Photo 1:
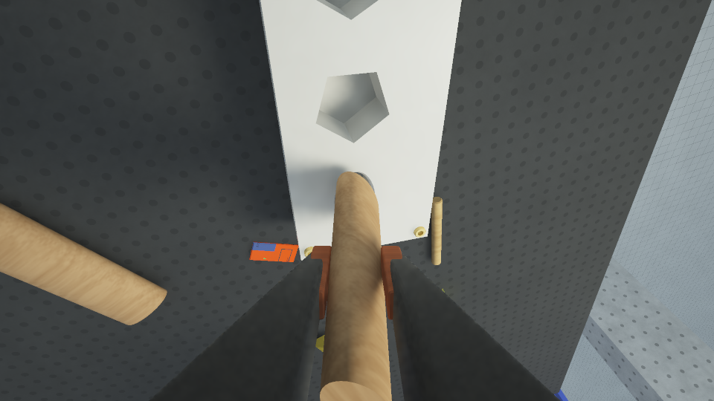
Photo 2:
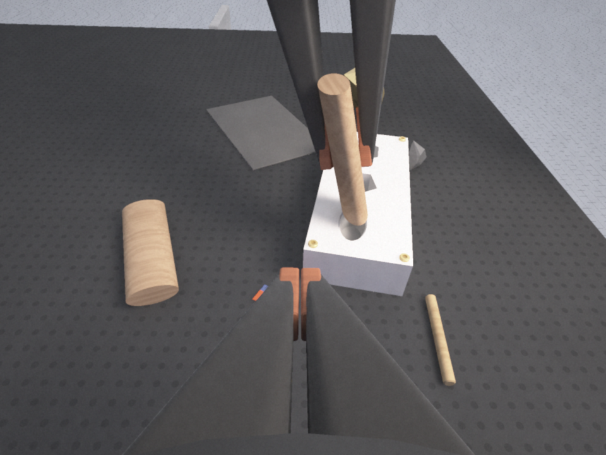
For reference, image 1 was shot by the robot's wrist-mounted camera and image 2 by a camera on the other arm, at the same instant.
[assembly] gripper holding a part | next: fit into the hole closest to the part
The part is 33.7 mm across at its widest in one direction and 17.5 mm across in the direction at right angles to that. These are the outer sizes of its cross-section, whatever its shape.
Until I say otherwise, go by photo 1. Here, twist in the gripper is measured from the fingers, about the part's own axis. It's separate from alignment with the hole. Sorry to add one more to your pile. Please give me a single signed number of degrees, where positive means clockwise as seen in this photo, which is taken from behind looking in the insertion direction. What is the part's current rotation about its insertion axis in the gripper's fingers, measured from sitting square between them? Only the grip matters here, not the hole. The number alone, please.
-20

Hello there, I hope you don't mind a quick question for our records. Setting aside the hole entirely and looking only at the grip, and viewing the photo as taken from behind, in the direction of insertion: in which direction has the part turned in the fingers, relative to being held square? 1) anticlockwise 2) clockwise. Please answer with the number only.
1

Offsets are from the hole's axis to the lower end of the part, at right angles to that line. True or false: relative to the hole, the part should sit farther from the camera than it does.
True

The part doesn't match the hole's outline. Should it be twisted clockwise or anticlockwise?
clockwise

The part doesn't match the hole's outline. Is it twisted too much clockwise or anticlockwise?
anticlockwise

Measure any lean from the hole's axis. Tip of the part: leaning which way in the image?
Right
